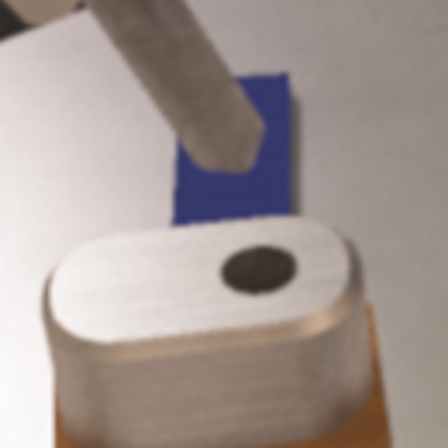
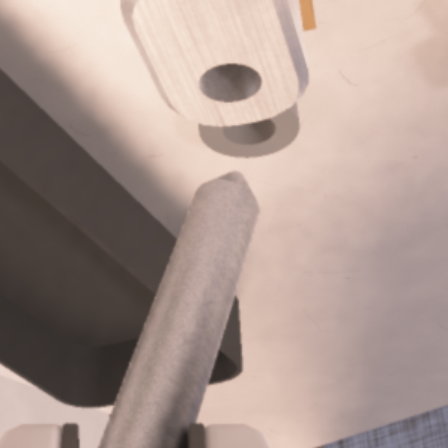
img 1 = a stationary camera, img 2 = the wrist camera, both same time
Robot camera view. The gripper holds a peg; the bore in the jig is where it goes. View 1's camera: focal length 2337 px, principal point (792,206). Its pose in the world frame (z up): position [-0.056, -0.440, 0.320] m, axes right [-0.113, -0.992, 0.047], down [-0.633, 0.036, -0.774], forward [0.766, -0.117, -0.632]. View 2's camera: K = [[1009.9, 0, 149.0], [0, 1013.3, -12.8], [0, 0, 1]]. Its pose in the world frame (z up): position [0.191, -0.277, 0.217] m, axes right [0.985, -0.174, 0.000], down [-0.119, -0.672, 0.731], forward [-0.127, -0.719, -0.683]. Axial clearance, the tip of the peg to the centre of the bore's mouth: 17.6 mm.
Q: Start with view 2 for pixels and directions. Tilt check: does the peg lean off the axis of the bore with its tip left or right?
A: Right

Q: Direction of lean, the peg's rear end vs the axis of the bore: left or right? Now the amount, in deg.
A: Left, 16.4°

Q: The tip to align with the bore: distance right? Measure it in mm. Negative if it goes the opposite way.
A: 0.0

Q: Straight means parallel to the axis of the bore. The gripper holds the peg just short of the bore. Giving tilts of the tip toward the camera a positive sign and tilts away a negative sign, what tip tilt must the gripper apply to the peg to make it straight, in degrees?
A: +14.2°

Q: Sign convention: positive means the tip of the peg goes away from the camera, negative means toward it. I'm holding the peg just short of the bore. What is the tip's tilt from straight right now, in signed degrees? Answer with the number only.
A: 14.2

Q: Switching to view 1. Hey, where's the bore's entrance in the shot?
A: (259,269)

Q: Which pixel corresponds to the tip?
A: (243,164)

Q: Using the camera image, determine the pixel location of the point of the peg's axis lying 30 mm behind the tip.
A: (146,19)

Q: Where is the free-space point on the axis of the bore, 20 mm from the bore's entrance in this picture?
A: (243,149)

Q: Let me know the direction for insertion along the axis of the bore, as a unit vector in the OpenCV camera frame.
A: [-0.05, 0.77, 0.63]

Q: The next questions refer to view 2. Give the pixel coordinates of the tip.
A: (236,177)

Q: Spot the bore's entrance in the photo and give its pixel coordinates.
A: (230,83)

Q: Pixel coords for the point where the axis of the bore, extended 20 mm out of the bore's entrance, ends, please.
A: (237,191)

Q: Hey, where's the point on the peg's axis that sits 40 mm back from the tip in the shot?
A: (156,411)

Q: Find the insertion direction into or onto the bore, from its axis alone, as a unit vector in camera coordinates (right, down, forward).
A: [0.00, -0.73, 0.68]

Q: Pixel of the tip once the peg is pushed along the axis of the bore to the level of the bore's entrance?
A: (230,82)

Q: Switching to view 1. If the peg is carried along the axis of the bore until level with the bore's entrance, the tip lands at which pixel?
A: (257,270)

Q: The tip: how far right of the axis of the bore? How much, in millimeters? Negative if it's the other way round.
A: -0.2
